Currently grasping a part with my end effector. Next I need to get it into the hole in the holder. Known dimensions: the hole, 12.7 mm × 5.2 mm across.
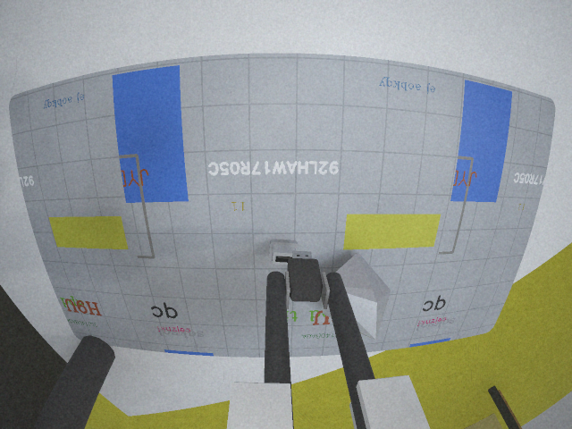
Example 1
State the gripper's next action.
Swing the part's back end 2° toward the viewer, pivoting on its tip. Turn it 2° clockwise, as seen from its back end. Shift the part 12.6 mm to the left and 16.1 mm away from the viewer. Then guide it straight in.
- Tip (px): (301, 253)
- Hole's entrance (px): (284, 259)
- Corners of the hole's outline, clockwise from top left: (275, 255), (292, 256), (292, 262), (275, 261)
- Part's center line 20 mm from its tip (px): (303, 271)
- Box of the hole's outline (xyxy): [275, 255, 292, 262]
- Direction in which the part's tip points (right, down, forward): [0.01, -0.44, 0.90]
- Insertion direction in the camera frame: [-0.02, -0.39, 0.92]
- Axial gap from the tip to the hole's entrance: 22.6 mm
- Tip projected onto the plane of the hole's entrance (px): (299, 238)
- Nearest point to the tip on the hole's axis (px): (285, 276)
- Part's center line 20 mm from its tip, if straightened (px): (304, 270)
